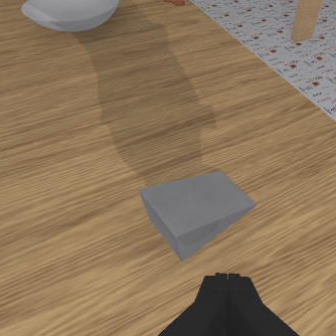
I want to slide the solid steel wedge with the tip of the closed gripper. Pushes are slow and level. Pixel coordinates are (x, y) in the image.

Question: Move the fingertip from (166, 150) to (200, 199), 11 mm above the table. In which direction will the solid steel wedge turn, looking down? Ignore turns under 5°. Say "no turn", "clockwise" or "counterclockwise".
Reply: clockwise
